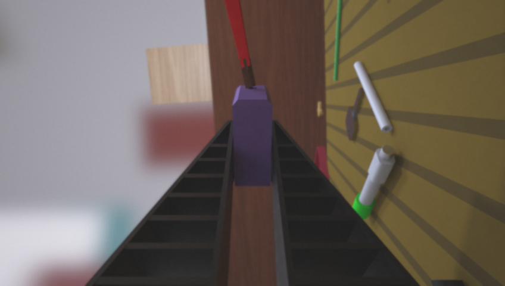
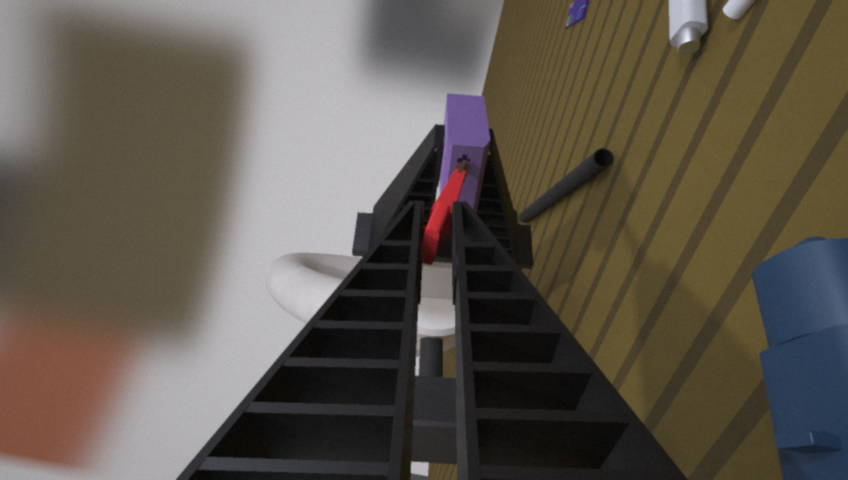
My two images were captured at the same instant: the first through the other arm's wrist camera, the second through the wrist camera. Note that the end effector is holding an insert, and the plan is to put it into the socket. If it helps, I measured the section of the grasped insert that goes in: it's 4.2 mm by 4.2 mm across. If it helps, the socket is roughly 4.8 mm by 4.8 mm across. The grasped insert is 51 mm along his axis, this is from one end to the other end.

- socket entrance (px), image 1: (251, 88)
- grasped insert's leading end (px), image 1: (250, 87)
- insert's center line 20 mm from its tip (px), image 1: (239, 35)
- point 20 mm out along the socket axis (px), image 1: (251, 35)
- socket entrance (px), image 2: (464, 160)
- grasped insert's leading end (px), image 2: (463, 165)
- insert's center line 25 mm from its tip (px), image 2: (449, 198)
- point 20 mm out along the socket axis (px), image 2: (466, 197)
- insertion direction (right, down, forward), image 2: [0.03, -0.67, 0.74]
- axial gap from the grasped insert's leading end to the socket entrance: 0.7 mm
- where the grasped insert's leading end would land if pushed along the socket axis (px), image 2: (463, 164)
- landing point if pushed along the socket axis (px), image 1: (250, 88)
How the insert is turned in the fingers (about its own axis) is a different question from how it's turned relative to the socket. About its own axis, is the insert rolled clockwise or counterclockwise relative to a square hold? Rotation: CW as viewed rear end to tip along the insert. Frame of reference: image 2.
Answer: clockwise
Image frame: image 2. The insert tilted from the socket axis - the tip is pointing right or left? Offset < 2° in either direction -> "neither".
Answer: right
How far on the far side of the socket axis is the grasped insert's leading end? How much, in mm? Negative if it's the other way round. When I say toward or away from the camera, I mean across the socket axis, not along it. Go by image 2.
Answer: 1.3
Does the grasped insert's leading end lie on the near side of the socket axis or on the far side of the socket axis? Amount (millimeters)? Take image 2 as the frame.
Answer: far side, 1.3 mm
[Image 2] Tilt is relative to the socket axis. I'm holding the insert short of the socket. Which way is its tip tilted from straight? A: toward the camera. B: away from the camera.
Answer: B
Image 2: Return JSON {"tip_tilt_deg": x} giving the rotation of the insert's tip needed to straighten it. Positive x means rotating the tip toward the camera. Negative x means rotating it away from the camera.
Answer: {"tip_tilt_deg": 12}
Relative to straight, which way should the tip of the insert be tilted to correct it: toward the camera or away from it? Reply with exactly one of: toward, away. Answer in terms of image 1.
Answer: away
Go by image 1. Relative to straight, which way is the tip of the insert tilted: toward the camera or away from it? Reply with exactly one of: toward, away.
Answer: toward
